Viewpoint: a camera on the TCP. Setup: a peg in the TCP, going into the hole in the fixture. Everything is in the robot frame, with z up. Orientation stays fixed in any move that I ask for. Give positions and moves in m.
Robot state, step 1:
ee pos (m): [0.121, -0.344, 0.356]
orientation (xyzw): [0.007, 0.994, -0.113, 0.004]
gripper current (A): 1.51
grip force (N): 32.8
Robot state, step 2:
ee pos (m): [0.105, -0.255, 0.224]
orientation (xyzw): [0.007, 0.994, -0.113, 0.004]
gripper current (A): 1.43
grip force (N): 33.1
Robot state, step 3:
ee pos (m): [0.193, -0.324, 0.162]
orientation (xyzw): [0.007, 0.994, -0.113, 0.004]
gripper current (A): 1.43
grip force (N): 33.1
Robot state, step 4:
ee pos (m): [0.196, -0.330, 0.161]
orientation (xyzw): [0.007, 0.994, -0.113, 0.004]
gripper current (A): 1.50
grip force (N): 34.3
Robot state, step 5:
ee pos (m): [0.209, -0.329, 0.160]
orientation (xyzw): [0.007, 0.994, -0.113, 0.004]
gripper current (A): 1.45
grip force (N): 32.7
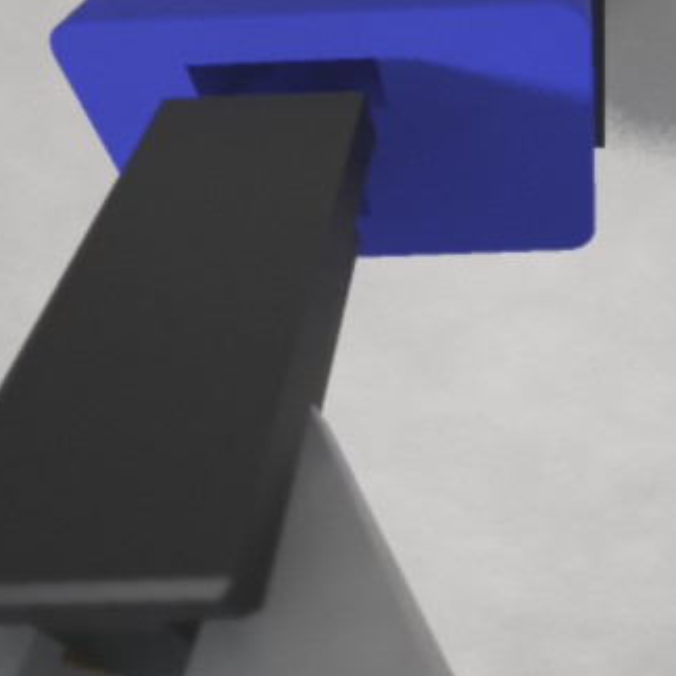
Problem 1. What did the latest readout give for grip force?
32.7 N
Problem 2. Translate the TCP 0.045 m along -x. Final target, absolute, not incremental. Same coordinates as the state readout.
[0.164, -0.329, 0.160]
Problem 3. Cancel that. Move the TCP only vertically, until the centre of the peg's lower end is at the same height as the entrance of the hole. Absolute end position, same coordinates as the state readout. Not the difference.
[0.209, -0.329, 0.151]
